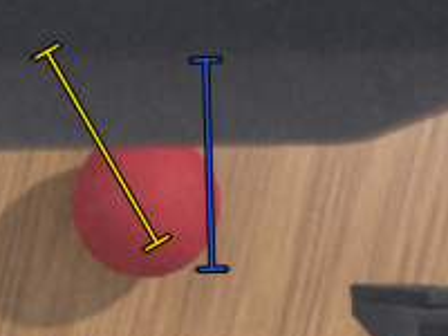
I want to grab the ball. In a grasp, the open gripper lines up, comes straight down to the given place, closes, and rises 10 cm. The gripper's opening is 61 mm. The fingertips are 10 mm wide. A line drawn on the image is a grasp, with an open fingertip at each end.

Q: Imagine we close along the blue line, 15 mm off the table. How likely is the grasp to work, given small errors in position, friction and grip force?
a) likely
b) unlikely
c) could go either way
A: b
